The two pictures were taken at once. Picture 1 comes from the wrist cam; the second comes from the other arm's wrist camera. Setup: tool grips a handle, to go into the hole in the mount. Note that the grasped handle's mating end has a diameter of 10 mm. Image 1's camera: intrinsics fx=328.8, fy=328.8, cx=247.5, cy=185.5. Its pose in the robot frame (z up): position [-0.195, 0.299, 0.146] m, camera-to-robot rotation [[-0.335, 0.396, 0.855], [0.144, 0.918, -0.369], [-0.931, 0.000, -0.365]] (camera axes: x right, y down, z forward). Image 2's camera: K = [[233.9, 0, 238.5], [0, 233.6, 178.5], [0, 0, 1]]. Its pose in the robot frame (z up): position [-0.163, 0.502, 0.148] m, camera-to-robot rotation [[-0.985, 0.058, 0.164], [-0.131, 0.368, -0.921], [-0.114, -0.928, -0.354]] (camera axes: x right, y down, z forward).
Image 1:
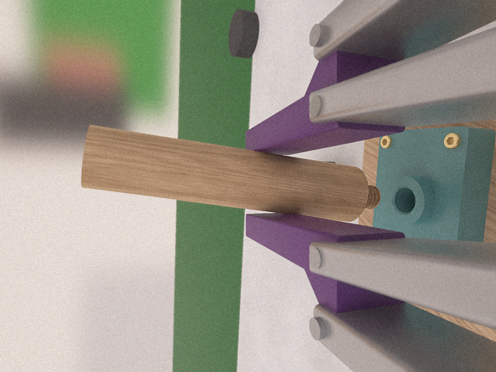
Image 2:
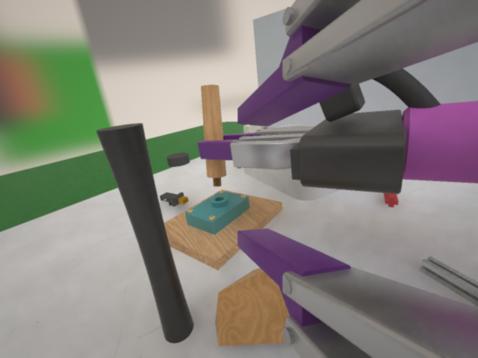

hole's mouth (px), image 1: x=403, y=200
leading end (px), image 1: x=372, y=197
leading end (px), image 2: x=217, y=185
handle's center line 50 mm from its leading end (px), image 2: x=214, y=142

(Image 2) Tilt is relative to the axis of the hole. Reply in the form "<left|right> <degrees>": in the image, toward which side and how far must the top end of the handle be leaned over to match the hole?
left 5

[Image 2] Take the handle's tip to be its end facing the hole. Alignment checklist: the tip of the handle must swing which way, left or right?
right

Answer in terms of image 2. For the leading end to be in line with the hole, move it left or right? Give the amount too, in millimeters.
0 mm

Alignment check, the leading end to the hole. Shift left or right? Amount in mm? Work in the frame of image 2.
0 mm
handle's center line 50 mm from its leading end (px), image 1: x=263, y=181

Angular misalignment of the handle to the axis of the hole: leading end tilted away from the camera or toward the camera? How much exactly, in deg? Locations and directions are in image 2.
toward, 6°

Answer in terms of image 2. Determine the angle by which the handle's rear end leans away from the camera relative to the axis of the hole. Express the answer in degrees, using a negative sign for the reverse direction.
6
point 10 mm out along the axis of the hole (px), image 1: x=385, y=200

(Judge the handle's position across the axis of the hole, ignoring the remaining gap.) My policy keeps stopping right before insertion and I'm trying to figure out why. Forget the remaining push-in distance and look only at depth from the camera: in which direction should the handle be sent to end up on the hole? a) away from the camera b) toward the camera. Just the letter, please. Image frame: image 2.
b

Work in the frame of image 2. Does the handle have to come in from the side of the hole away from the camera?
Yes
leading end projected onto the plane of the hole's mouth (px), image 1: x=401, y=196
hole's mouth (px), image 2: x=219, y=198
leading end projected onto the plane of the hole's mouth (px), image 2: x=219, y=198

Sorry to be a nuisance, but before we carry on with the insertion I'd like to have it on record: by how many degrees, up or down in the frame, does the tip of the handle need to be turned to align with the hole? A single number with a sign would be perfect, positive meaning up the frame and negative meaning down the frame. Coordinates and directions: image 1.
+7°

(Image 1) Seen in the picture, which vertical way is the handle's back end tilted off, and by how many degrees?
Up, 7°
